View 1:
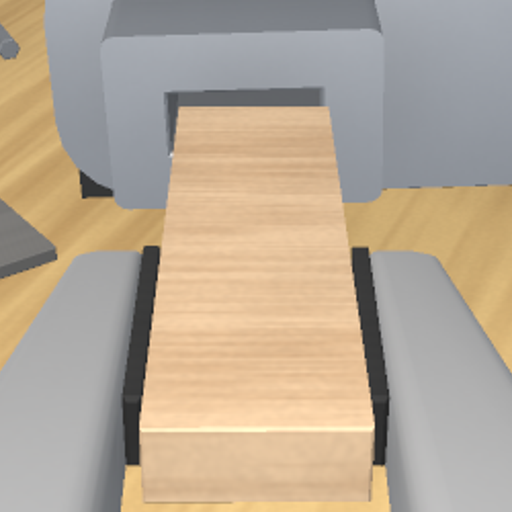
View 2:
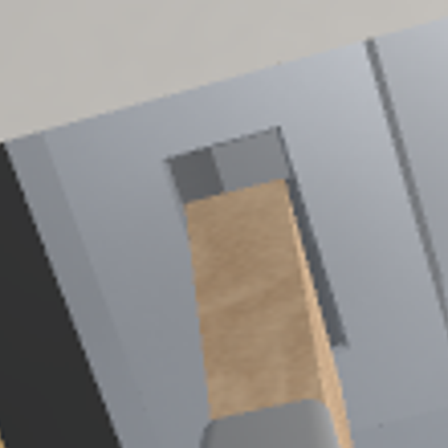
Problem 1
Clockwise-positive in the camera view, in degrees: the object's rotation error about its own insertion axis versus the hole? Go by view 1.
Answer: 2°

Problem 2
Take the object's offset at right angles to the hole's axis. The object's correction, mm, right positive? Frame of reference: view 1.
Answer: -0.9 mm

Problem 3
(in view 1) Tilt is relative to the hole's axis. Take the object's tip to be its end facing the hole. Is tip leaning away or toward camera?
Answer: away

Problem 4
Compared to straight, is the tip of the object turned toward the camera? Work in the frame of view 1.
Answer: No
